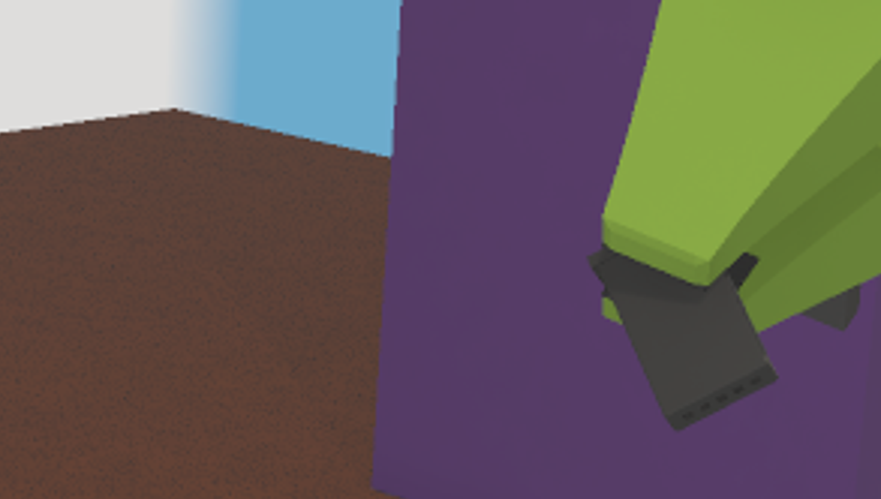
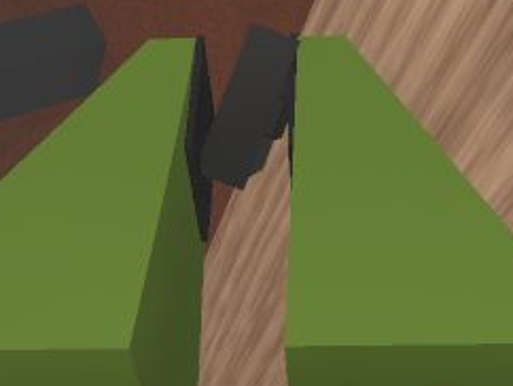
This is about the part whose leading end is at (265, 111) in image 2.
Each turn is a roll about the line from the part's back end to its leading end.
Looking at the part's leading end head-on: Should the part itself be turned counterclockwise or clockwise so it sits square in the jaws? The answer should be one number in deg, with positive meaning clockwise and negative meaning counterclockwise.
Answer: 22

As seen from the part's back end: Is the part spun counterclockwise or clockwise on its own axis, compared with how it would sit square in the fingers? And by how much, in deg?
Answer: 22 deg clockwise

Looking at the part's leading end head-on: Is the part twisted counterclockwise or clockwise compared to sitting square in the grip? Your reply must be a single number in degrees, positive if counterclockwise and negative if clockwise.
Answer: 22

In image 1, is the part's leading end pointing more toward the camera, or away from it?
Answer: toward

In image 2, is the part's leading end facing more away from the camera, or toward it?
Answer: away
